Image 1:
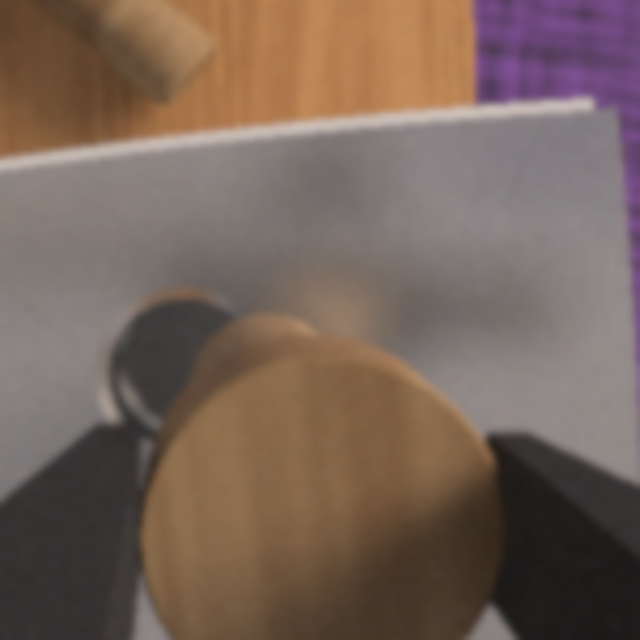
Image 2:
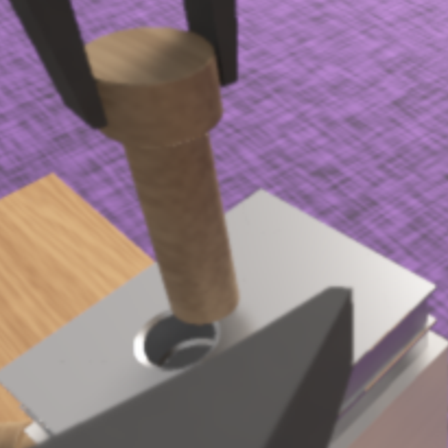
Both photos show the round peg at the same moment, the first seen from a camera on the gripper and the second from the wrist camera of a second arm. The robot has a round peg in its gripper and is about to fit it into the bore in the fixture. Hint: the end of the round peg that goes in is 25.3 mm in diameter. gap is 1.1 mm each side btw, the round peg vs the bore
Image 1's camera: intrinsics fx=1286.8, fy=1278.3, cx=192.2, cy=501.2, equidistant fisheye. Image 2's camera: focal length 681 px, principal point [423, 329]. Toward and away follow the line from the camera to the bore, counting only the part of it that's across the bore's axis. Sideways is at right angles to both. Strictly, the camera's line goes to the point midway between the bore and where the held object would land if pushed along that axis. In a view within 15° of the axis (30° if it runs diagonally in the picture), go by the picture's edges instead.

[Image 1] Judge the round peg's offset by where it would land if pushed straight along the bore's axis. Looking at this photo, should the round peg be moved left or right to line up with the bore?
It should be moved left.
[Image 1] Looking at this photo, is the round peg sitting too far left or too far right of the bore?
It's sitting too far right.
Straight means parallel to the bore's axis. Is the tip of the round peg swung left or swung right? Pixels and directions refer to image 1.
It's swung left.
